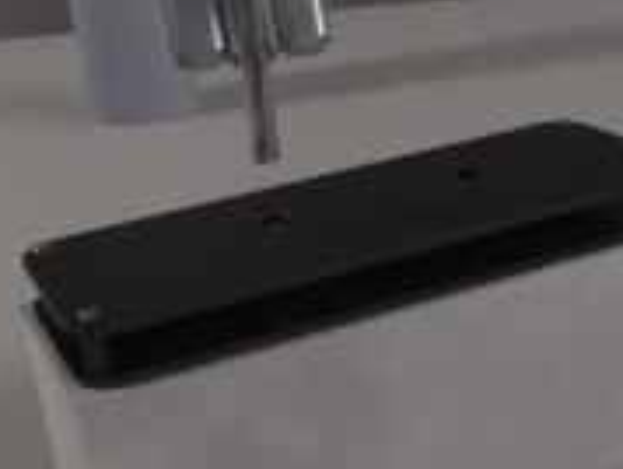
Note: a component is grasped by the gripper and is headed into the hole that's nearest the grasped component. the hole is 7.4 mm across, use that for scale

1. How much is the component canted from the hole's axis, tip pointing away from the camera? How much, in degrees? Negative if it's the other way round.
0

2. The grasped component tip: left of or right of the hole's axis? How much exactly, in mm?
0.0 mm

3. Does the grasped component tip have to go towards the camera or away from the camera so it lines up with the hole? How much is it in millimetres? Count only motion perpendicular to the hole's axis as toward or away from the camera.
Can't tell exactly from this view: somewhere between 4.0 mm towards and 6.0 mm away. A closer look or another angle would help.
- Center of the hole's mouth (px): [273, 221]
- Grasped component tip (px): [266, 159]
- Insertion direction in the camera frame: [0.10, 0.86, 0.49]
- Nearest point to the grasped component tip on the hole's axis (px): [266, 159]
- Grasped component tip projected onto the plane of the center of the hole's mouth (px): [273, 220]
